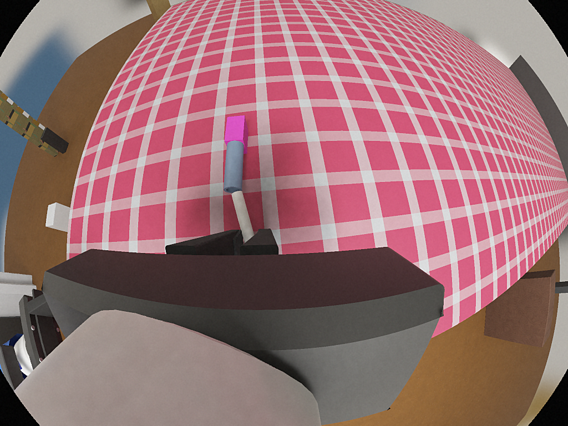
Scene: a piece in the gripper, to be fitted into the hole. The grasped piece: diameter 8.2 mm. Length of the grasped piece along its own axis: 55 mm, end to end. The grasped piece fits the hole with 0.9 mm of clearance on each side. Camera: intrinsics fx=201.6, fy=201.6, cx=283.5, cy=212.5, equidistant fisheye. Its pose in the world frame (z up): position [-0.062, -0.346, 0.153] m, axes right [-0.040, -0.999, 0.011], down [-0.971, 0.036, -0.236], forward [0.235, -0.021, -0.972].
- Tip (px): (236, 193)
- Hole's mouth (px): (232, 190)
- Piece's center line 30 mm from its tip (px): (247, 232)
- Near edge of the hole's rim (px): (232, 187)
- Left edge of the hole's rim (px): (226, 189)
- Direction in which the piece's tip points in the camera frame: [-0.29, -0.95, 0.14]
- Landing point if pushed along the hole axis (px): (237, 189)
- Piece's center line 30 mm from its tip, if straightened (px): (236, 233)
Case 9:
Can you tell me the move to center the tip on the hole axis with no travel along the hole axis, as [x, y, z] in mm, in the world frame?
[0.0, 3.5, -1.1]
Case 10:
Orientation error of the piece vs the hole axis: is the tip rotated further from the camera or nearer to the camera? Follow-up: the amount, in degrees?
Nearer, 1°
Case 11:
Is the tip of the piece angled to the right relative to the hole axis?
No
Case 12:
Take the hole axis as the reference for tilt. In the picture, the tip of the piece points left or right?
left
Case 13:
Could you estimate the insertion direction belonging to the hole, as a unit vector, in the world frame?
[1.00, 0.00, 0.00]
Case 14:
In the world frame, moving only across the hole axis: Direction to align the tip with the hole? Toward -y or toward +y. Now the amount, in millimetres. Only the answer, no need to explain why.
+y, 3.5 mm
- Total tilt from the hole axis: 16°
